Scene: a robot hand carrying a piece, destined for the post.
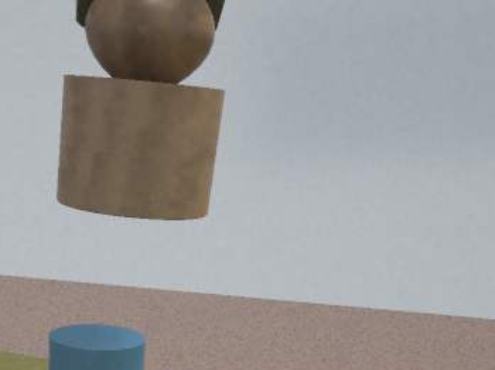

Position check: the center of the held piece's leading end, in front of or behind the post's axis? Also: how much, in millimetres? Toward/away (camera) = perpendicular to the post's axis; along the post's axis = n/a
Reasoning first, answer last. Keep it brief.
Leading end at (131, 206), post at (97, 336)
Gap along the axis ≈ 25.4 mm
Pushed straight on, it lands at (124, 334)
Its miss has a component of 3.1 px away from the viewer
Scale that way ≈ 1.31 px/mm
Offset = 3.1 / 1.31 = 2.4 mm
Final answer: Behind, 2.4 mm
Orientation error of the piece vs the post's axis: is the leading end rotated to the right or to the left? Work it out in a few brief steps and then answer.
Leading end at (131, 206)
30 mm back along its center line: (149, 31)
If it were straight, that would be at (142, 31)
The difference has a component of 7.4 px to the right
At about 5.67 px/mm, that's 7.4 / 5.67 = 1.3 mm
Its tail end leans asin(1.3 / 30) = 2° that way, so its leading end points to the left
Final answer: Left
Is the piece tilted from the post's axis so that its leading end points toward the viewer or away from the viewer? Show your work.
If it were straight, the piece would be seen about 84° from end-on
It's seen about 83° from end-on
Its tail end leans 84 - 83 = 1° toward the viewer, so its leading end points away from the viewer
Final answer: Away
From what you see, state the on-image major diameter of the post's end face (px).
96 px
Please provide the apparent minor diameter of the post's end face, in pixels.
26 px
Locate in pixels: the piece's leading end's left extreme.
(56, 199)
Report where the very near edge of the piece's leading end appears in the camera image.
(132, 218)
